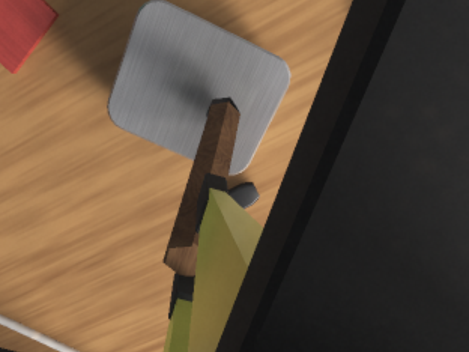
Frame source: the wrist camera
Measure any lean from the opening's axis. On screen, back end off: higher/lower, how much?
Lower, 18°
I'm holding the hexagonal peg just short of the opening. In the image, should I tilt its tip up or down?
Down
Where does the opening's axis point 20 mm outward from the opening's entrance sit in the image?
x=224, y=120
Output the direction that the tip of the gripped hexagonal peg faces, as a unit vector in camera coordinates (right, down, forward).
[0.18, -0.68, 0.71]
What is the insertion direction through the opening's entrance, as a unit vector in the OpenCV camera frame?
[0.04, -0.44, 0.90]
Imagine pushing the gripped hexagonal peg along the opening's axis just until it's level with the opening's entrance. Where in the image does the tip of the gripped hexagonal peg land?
x=222, y=113
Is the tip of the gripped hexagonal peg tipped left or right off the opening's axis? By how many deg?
right, 8°
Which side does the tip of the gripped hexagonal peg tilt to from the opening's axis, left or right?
right
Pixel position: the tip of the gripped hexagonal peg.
x=223, y=116
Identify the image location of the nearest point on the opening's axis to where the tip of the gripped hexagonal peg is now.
x=223, y=116
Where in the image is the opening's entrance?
x=222, y=113
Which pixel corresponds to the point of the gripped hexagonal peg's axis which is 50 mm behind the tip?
x=208, y=176
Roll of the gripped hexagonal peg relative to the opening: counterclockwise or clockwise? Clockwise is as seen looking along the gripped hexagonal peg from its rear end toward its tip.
counterclockwise
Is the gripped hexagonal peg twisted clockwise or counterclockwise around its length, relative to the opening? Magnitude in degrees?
counterclockwise, 8°
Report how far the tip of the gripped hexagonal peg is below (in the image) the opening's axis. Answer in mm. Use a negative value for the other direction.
0.1
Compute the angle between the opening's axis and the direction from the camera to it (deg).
9°
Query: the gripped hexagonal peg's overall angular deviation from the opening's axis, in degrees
20°
